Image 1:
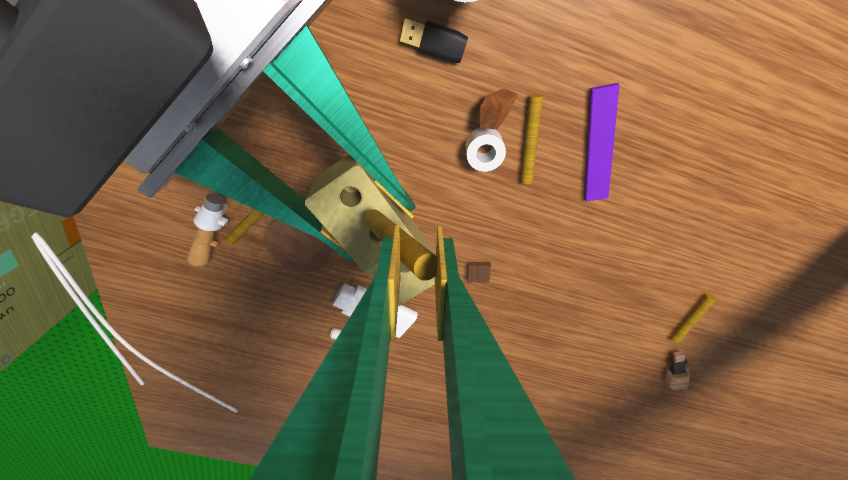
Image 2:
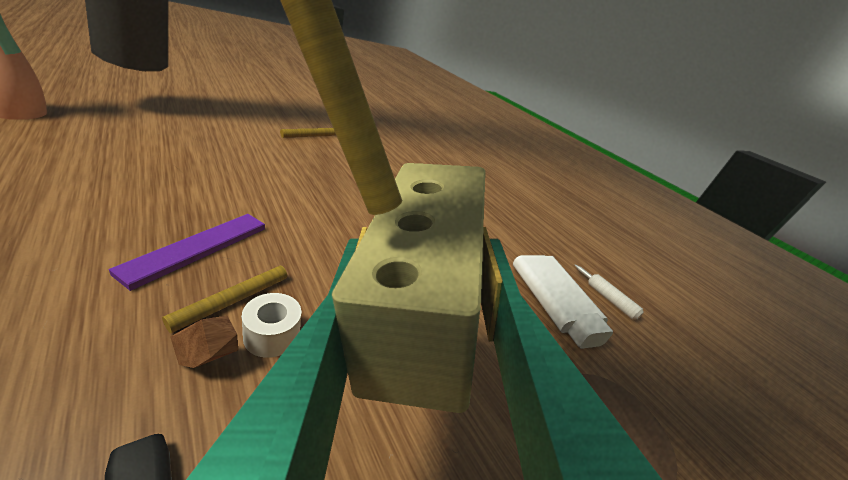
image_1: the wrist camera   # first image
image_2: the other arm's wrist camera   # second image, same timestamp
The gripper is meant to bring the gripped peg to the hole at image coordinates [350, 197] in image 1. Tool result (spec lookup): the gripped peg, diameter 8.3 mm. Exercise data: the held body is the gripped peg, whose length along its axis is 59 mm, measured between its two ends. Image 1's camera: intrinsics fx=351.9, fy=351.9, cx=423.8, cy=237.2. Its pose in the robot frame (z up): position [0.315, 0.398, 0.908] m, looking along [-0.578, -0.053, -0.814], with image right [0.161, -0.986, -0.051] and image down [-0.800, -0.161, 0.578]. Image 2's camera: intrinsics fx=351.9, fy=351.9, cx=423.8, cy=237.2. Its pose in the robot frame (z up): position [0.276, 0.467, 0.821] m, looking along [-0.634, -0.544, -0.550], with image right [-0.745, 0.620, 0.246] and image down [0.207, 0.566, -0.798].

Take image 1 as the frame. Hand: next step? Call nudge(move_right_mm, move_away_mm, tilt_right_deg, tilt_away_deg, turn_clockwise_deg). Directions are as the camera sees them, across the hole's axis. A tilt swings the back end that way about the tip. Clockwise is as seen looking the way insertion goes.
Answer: nudge(-9.9, -5.4, -14, 9, 0)
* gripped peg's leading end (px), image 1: x=373, y=218
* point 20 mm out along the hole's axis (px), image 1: x=349, y=214
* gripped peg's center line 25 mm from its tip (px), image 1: x=390, y=234
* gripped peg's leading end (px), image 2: x=385, y=205
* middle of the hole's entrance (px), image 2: x=397, y=271
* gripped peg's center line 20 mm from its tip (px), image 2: x=352, y=119
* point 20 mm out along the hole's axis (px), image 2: x=391, y=189
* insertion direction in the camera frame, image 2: [0.01, 0.83, 0.55]
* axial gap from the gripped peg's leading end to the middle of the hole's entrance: 11 mm
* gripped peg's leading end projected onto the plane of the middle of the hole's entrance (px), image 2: x=388, y=243
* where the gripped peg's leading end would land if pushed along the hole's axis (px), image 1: x=372, y=209

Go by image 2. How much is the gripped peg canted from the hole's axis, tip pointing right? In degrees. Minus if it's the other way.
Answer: +16

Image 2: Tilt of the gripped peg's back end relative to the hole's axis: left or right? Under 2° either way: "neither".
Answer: left
